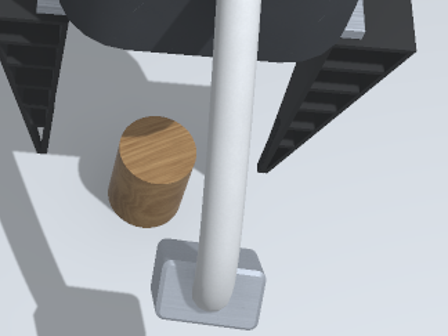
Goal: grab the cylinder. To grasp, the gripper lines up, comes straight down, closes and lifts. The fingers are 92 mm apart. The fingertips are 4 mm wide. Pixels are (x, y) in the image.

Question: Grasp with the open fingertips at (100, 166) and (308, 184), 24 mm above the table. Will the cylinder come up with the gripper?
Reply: Yes
